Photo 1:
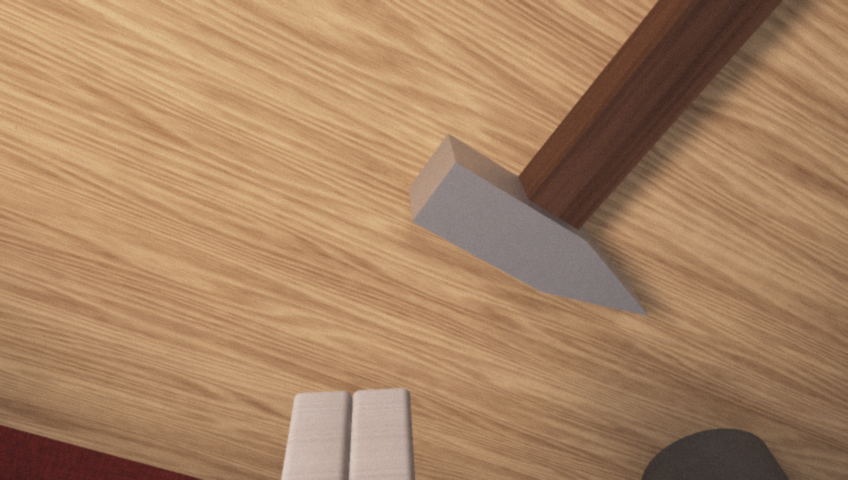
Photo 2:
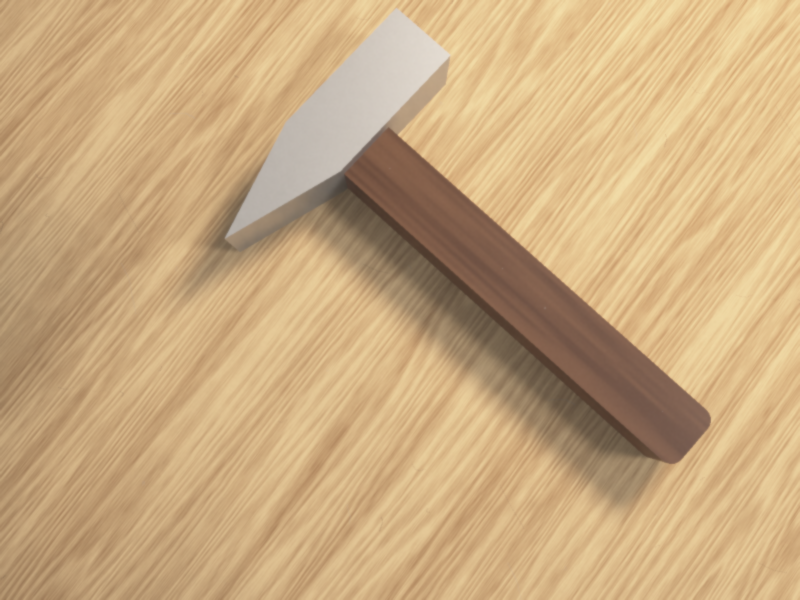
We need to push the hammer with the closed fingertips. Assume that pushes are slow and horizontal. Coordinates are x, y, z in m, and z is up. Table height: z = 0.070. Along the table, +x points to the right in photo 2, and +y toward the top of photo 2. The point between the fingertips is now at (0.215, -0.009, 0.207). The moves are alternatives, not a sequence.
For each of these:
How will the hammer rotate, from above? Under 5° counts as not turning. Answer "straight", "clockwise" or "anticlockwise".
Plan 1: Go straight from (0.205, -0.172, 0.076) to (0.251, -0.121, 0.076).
anticlockwise
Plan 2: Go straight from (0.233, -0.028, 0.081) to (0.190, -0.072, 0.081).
straight
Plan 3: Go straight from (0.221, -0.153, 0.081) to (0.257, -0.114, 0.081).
anticlockwise
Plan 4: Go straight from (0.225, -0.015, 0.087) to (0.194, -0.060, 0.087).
straight
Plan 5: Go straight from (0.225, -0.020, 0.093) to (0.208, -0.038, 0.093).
straight
